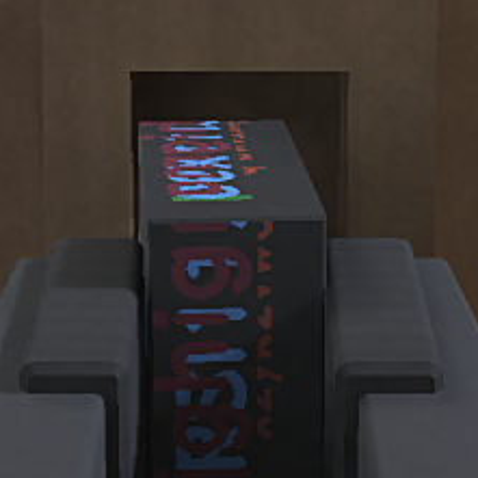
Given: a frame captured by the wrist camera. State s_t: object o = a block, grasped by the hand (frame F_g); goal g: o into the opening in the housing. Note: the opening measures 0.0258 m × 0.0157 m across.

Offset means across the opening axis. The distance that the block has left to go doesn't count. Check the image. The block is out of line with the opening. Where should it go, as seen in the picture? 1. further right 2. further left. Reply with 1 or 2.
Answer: 1
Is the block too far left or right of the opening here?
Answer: left
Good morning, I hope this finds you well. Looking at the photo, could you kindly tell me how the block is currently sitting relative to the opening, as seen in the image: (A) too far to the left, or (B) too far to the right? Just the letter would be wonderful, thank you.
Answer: A
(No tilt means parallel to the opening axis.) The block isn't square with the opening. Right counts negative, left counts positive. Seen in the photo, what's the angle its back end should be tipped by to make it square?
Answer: 4.5°
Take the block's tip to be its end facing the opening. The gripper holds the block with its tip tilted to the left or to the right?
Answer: The tip is tilted to the left.
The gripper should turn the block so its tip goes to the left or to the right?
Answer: So the tip goes to the right.
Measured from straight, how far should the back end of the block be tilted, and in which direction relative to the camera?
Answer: 1.7°, toward the camera
